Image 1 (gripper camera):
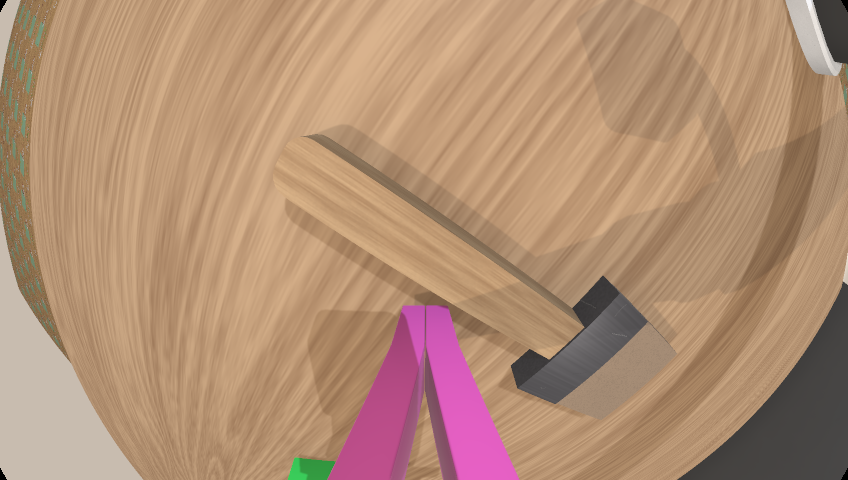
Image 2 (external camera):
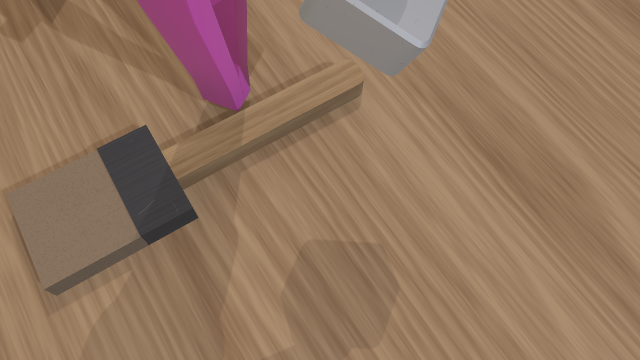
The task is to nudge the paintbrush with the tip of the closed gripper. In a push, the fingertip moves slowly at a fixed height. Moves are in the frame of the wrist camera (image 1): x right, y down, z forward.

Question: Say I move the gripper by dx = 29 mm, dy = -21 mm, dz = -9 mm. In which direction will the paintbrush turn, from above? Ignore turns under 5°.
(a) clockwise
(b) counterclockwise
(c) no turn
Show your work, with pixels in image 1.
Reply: The push goes from [425, 330] to [517, 270].
In image 1, it goes mostly right.
The center of mass is at [563, 335].
The push's line passes above the center of mass.
Pushing right, above the center of mass, turns it clockwise.
Answer: a
